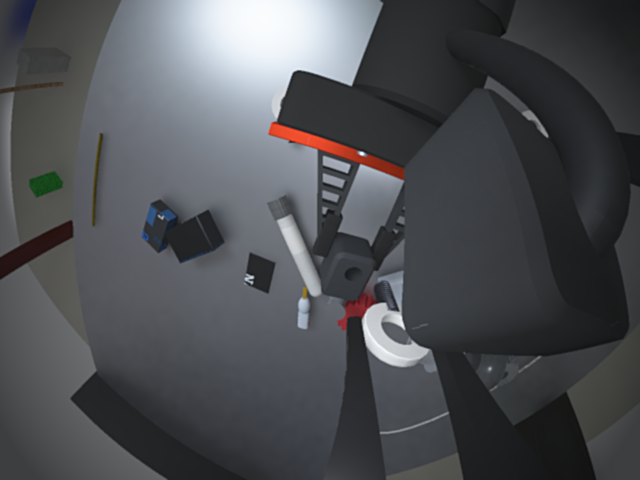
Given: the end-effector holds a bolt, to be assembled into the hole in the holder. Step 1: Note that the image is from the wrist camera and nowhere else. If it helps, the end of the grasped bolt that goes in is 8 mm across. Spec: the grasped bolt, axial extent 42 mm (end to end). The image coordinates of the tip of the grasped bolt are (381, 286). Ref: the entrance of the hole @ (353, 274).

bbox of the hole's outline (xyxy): [344, 267, 362, 281]
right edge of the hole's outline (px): (362, 272)
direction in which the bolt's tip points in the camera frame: [-0.03, -0.51, 0.86]
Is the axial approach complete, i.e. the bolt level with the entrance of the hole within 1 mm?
no
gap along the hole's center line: 16 mm
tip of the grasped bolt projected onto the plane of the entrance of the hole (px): (374, 265)
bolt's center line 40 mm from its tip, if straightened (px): (402, 359)
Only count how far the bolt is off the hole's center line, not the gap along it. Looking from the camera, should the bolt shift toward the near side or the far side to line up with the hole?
Far side
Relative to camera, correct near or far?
Far
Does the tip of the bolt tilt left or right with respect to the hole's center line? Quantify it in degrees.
left, 1°
